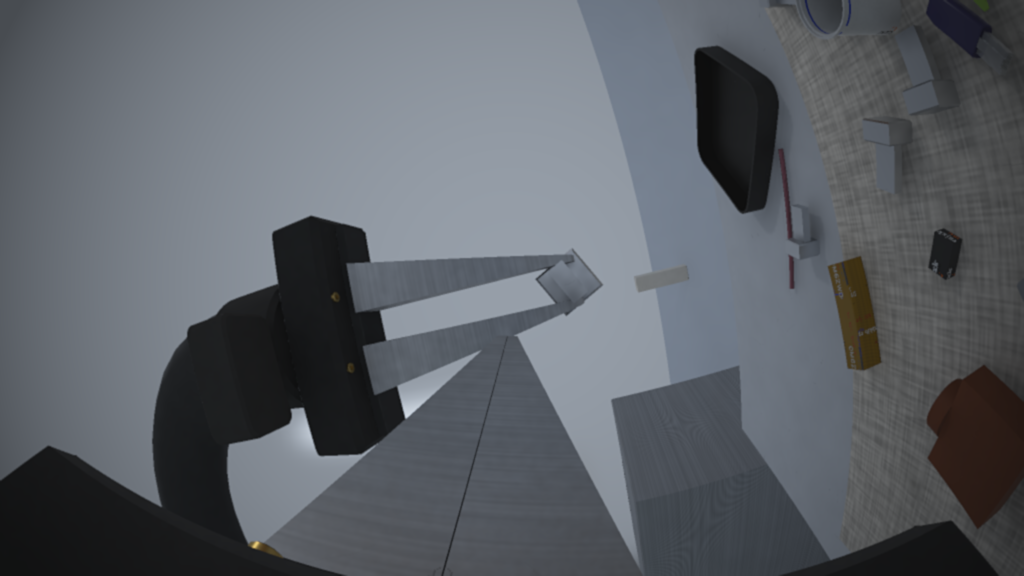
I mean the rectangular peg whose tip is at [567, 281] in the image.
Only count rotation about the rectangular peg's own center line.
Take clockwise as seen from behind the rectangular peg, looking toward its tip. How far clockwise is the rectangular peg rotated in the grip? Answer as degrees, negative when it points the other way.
27

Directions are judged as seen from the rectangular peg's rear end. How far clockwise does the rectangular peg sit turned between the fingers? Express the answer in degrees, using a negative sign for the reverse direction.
27

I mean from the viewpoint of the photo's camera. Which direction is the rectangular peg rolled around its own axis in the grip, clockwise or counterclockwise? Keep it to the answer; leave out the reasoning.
counterclockwise
